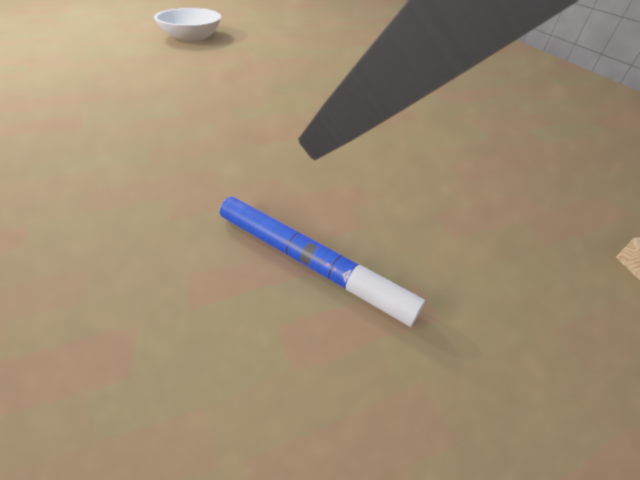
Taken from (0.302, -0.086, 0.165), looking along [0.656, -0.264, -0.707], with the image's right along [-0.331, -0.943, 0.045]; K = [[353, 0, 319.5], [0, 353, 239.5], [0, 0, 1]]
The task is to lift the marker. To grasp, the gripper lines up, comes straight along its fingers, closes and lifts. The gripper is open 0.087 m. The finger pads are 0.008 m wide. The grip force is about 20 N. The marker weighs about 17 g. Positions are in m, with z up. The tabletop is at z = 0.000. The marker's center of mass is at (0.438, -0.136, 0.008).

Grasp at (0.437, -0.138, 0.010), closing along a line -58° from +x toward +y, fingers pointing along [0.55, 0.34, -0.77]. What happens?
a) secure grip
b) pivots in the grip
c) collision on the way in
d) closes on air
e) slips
a
